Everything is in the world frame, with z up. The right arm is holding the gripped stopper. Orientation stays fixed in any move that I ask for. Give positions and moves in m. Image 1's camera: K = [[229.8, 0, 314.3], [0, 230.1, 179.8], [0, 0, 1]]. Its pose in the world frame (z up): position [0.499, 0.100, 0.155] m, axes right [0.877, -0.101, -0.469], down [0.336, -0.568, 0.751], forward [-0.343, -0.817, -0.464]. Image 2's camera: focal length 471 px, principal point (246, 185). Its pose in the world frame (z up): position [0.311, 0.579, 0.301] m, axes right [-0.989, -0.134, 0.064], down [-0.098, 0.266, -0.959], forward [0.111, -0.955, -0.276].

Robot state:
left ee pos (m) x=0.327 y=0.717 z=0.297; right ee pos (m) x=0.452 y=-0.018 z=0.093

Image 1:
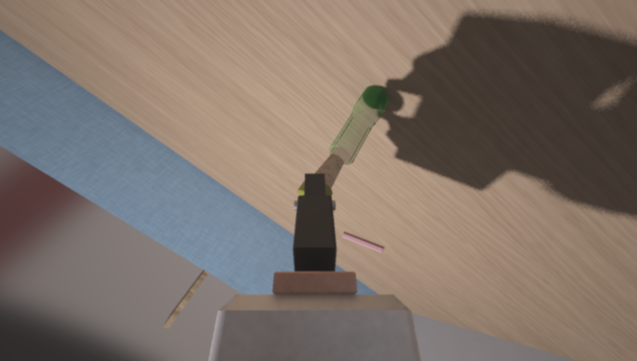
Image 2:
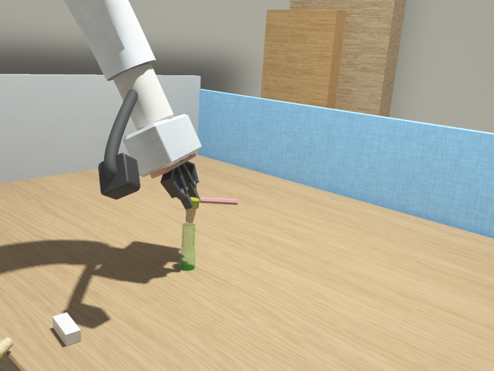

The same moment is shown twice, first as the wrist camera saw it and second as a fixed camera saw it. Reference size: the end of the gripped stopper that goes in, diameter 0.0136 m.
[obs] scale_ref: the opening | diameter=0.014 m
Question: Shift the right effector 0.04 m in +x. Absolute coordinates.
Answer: x=0.492 y=-0.018 z=0.093
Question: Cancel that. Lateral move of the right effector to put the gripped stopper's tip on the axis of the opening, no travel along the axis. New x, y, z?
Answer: x=0.453 y=-0.019 z=0.093
